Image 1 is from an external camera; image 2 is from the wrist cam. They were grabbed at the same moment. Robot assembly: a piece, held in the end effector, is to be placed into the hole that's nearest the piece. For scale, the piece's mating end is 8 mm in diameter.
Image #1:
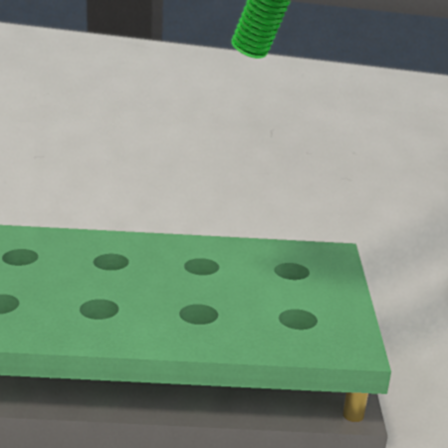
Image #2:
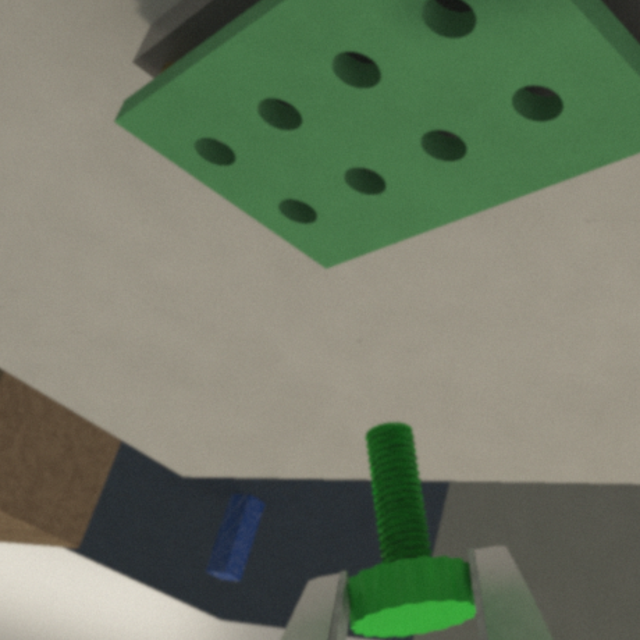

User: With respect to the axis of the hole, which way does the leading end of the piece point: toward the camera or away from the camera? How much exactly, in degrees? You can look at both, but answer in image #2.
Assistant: away, 5°

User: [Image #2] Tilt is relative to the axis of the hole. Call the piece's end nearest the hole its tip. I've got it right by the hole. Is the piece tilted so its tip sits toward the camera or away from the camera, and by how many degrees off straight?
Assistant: Tip away from the camera, 5°

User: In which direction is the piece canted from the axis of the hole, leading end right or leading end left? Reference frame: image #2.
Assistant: left

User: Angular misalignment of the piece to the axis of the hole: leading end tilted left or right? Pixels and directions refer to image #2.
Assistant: left

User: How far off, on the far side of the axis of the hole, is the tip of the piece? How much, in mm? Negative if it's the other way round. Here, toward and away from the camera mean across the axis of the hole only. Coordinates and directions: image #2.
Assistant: -6.4

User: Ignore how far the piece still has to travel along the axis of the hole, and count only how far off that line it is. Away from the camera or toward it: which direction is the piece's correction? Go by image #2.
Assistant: Away from the camera.
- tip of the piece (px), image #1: (249, 48)
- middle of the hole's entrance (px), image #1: (198, 314)
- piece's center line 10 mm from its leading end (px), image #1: (267, 3)
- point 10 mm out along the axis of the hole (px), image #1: (200, 277)
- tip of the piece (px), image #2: (388, 431)
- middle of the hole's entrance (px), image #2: (443, 146)
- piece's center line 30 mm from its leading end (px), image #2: (415, 616)
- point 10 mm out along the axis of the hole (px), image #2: (432, 186)
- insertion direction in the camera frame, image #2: [0.23, -0.87, 0.44]
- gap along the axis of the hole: 63.2 mm
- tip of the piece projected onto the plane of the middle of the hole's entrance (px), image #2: (469, 131)
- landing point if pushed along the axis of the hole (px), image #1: (230, 314)
